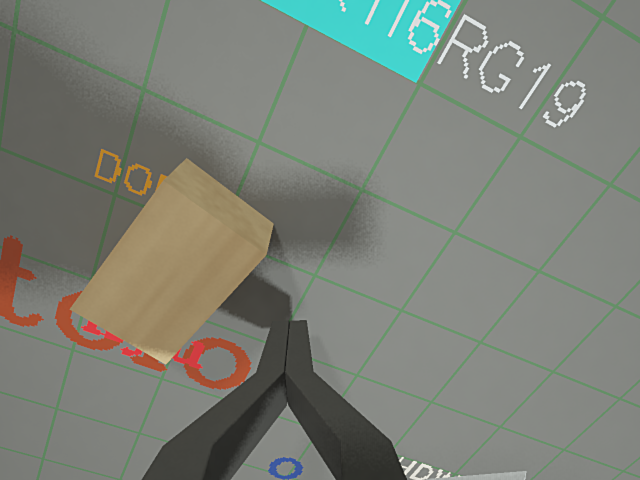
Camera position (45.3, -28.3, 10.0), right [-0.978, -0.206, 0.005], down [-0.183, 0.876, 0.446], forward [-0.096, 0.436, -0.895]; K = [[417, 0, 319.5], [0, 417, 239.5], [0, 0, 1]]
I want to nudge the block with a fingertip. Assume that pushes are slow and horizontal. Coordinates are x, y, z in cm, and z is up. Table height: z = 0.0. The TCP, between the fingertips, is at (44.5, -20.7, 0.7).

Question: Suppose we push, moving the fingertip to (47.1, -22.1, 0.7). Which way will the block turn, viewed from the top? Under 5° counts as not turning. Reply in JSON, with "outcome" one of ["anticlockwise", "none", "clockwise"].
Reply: {"outcome": "none"}
